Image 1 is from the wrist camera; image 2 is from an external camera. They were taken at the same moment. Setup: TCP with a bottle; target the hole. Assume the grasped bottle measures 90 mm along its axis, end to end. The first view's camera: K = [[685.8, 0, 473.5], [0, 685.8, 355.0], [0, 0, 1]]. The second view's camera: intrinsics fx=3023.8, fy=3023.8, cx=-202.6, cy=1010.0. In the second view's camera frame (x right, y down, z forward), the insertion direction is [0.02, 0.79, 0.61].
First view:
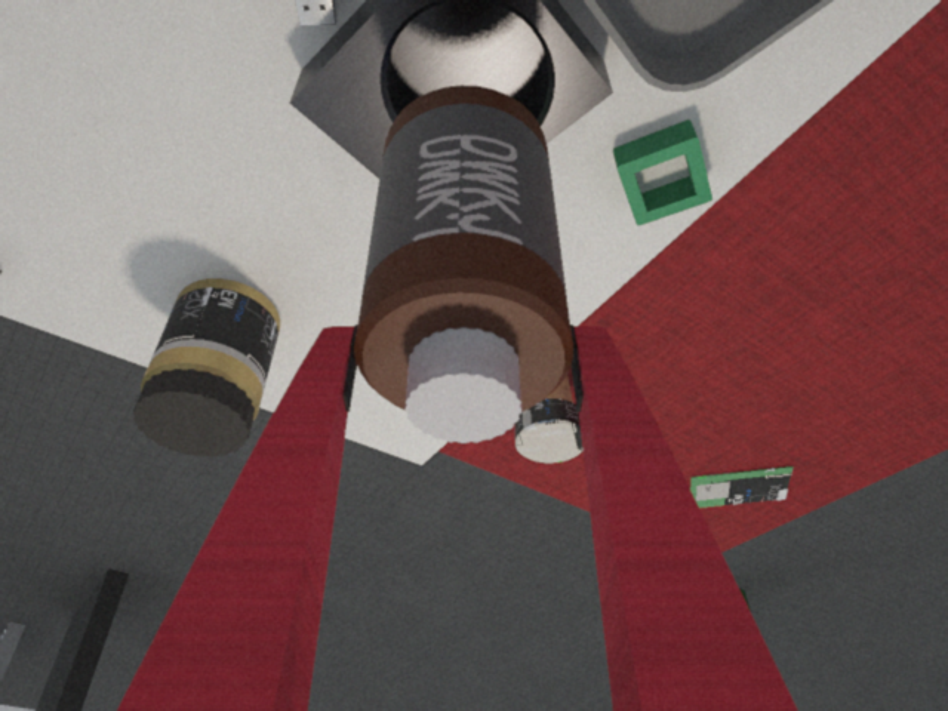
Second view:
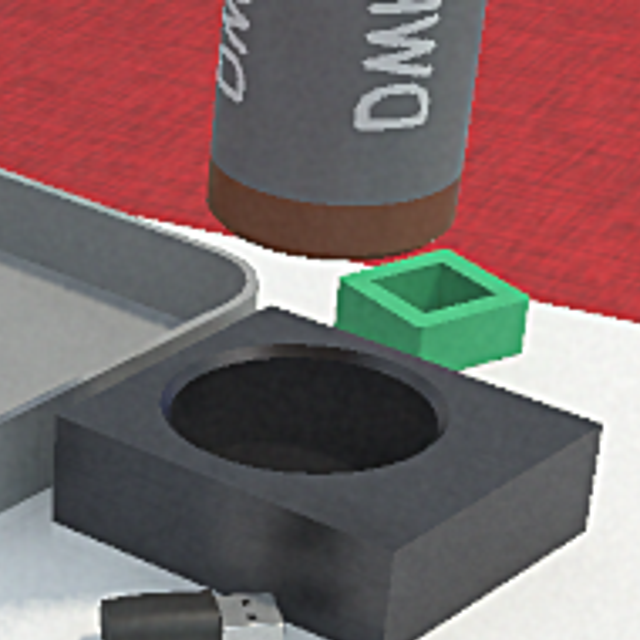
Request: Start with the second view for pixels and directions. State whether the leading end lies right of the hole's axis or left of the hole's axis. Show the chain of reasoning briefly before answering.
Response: Leading end at (329, 214), hole at (304, 406)
Gap along the axis ≈ 40.5 mm
Pushed straight in, it lands at (310, 407)
Its miss has a component of 6.6 px right
Scale that way ≈ 5.05 px/mm
Offset = 6.6 / 5.05 = 1.3 mm
So: Right
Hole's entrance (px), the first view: (467, 87)
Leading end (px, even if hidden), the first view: (466, 159)
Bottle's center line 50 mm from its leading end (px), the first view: (464, 276)
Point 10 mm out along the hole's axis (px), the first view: (467, 102)
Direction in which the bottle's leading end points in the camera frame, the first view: [0.00, -0.76, 0.65]
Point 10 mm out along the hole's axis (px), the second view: (308, 360)
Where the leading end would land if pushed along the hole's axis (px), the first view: (467, 91)
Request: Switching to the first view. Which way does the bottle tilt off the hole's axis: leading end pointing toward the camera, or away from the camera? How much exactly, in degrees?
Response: Toward, 1°
